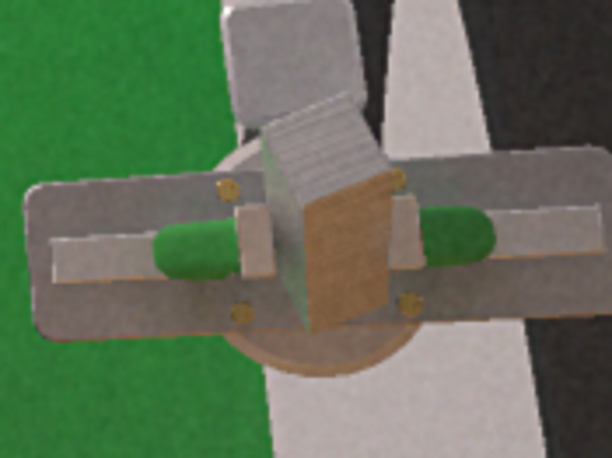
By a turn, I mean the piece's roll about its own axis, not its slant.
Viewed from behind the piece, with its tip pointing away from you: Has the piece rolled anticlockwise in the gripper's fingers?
No
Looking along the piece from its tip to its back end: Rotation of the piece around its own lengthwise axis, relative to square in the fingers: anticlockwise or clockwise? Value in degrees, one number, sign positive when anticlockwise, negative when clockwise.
+20
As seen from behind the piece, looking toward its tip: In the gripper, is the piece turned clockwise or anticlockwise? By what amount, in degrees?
Clockwise, 20°
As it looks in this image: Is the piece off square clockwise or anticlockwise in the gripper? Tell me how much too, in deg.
Anticlockwise, 20°
